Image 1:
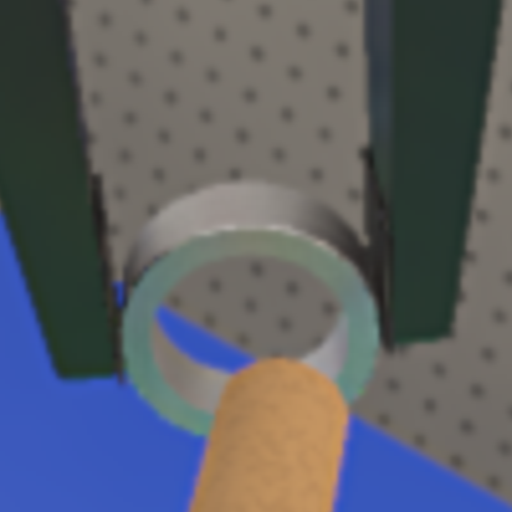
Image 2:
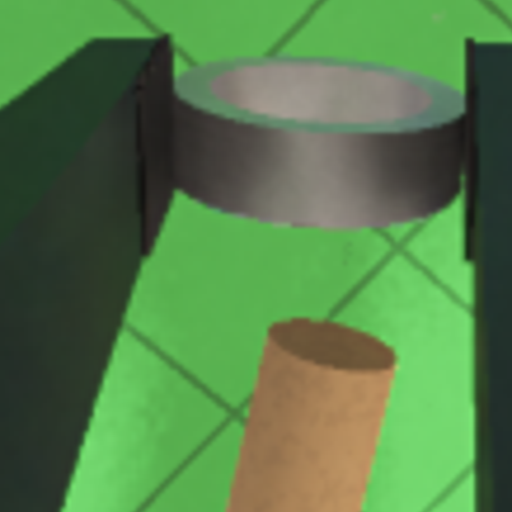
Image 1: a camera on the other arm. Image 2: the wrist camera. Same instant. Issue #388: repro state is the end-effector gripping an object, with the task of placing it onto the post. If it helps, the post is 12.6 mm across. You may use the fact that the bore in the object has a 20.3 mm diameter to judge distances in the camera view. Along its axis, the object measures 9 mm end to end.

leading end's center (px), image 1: (250, 340)
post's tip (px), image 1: (282, 414)
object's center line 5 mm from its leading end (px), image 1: (249, 313)
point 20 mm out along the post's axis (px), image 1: (306, 309)
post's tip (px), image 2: (333, 344)
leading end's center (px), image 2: (314, 181)
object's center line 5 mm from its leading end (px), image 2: (318, 129)
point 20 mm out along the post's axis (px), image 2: (382, 141)
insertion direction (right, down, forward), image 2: [-0.24, 0.95, 0.18]
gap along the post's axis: 14.7 mm
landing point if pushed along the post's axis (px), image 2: (280, 330)
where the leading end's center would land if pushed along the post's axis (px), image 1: (230, 418)
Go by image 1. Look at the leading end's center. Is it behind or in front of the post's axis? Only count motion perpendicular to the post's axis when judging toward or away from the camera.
behind
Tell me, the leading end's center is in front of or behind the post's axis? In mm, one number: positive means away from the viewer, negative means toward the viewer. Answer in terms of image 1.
1.9
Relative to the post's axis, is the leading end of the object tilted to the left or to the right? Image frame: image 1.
right
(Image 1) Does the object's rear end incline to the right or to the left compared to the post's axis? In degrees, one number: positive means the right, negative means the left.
-9
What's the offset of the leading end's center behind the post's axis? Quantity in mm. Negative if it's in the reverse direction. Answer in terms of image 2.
0.5
